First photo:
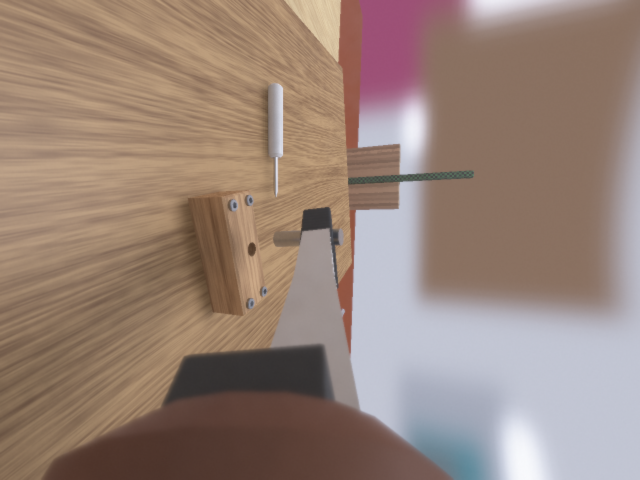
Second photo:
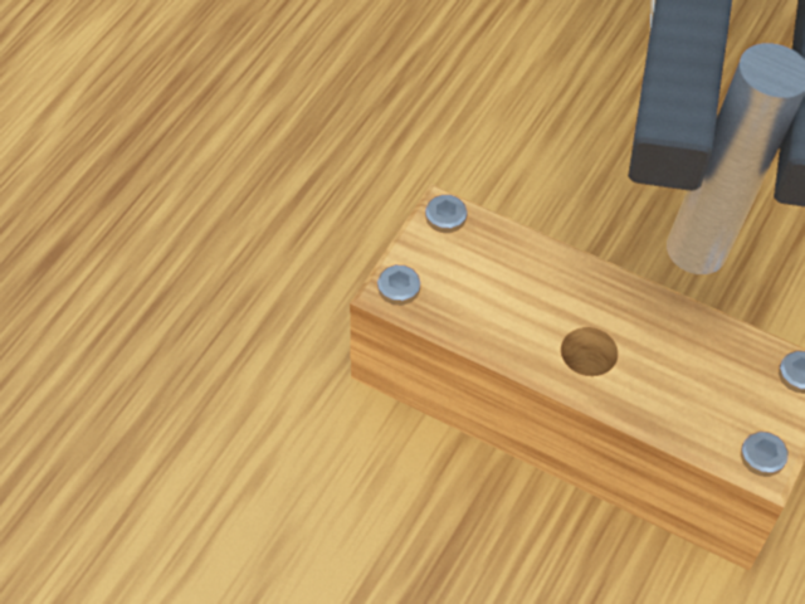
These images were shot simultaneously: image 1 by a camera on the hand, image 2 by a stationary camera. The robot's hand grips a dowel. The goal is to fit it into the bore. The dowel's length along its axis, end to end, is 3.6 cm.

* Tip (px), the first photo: x=277, y=239
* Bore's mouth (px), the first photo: x=251, y=249
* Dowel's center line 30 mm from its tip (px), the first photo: x=329, y=237
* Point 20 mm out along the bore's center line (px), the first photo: x=281, y=250
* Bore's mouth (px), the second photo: x=589, y=351
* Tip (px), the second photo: x=696, y=249
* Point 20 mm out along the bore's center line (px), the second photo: x=608, y=275
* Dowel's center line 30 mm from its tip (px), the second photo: x=760, y=104
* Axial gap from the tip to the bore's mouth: 22.8 mm
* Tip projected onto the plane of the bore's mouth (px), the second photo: x=668, y=337
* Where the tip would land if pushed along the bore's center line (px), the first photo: x=241, y=238
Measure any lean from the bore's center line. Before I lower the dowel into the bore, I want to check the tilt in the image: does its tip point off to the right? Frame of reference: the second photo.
No
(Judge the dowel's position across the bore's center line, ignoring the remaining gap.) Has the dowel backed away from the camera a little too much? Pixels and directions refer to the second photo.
Yes
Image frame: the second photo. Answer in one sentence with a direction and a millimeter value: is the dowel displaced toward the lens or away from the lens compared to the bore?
It is displaced 6.3 mm away from the lens.
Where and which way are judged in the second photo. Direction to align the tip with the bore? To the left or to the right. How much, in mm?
Left, 10.6 mm
